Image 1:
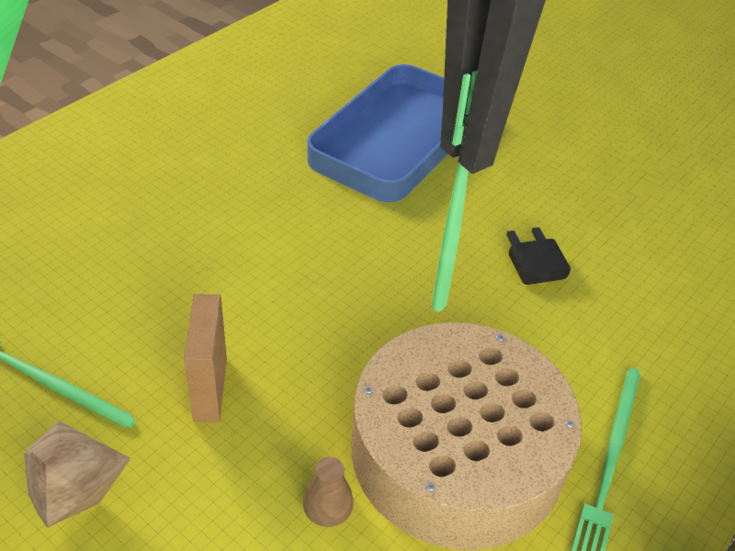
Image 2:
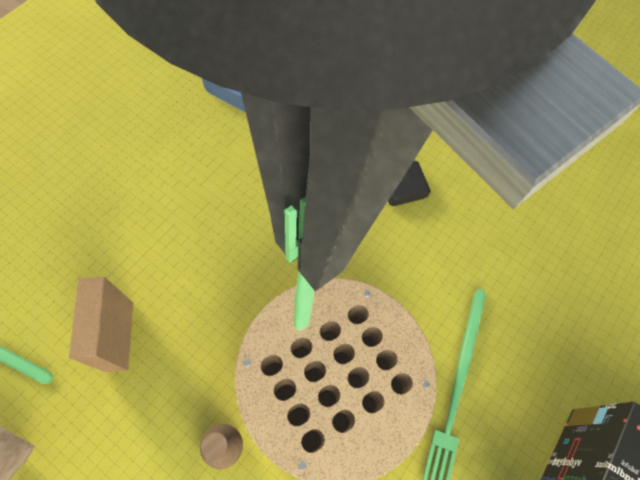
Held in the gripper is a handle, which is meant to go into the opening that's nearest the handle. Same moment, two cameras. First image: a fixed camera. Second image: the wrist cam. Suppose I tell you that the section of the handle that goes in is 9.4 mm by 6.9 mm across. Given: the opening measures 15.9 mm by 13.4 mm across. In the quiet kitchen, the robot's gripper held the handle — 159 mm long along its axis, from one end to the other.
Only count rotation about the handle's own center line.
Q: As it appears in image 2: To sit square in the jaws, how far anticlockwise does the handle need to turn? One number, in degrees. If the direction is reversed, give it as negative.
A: 0
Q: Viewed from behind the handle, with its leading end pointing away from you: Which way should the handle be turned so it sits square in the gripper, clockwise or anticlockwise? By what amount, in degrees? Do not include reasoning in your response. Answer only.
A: 0 degrees
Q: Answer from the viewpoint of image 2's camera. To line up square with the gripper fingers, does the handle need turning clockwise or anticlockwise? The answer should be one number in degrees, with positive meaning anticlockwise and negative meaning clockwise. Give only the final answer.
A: 0
